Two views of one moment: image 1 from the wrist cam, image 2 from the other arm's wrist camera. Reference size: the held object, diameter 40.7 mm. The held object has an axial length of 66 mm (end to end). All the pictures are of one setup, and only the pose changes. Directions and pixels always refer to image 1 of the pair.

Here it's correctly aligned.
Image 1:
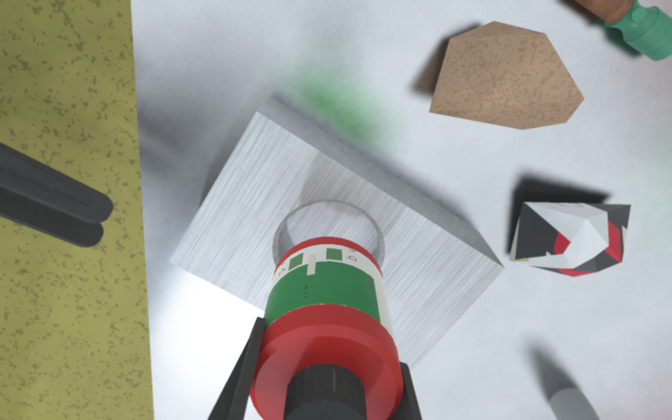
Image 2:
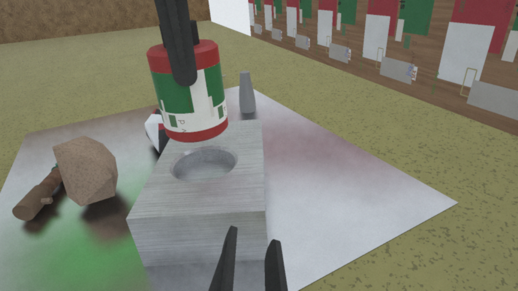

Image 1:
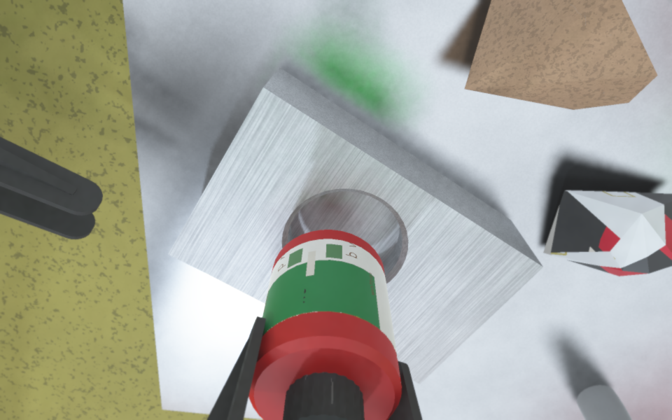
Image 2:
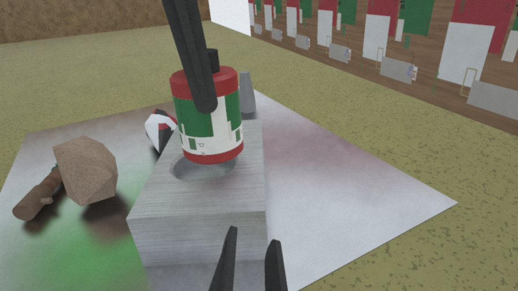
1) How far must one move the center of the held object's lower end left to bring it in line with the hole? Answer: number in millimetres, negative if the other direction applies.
-5.6
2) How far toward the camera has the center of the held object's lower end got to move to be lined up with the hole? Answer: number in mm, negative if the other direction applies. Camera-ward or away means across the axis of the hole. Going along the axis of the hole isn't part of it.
6.7
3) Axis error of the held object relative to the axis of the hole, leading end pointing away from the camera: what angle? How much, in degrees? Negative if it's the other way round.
-2
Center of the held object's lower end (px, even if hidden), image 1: x=328, y=274
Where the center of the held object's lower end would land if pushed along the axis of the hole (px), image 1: x=329, y=260

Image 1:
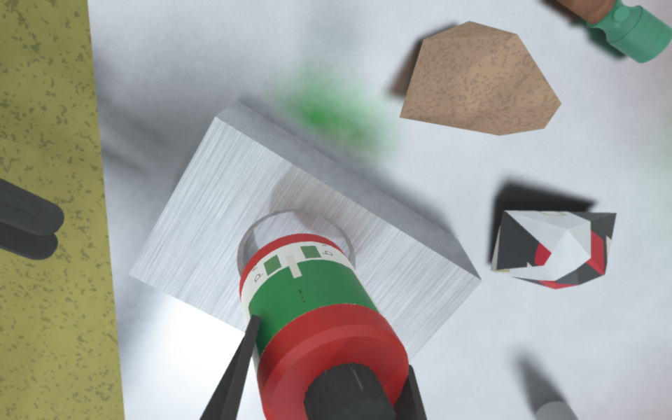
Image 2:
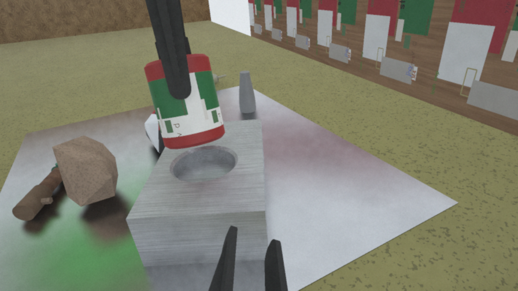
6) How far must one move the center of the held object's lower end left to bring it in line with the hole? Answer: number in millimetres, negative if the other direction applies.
0.5
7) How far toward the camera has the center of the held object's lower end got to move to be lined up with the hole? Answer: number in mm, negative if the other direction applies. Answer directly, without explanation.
-2.6
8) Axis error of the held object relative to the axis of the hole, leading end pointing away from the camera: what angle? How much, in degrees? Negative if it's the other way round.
0
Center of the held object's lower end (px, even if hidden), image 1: x=295, y=280
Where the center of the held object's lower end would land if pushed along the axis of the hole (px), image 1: x=298, y=258
